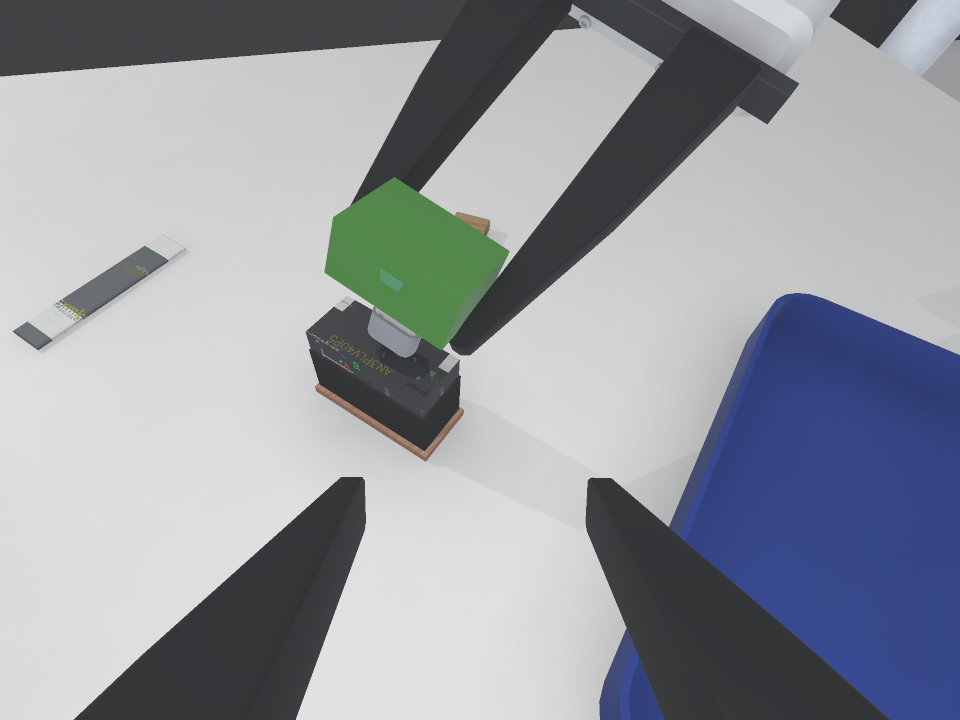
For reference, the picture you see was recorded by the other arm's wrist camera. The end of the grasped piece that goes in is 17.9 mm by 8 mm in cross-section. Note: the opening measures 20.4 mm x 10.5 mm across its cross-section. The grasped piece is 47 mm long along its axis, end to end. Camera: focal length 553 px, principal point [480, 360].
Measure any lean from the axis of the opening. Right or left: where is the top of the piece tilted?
right

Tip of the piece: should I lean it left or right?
Right.

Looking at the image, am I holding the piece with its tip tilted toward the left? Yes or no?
Yes

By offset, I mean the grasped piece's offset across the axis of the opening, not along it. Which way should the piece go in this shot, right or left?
It should go right.

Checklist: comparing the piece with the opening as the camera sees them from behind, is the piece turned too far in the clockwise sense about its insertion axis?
No

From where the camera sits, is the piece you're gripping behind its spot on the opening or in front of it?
Behind

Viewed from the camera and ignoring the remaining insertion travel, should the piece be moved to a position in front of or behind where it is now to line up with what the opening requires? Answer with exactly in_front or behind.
in_front

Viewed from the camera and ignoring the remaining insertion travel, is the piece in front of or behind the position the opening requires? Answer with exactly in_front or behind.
behind

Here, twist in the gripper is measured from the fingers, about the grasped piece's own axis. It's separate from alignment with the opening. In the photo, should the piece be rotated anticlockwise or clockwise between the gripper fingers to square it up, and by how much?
It should be rotated 4° clockwise between the fingers.
